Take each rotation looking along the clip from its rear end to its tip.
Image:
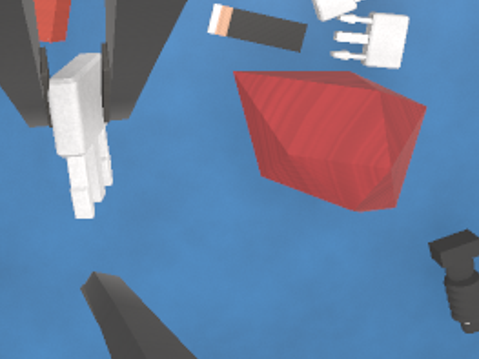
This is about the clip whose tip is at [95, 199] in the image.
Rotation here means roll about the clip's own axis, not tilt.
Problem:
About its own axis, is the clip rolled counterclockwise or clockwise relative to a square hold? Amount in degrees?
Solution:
Clockwise, 18°
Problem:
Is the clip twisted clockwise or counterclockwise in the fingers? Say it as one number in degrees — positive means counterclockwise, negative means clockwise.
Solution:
-18
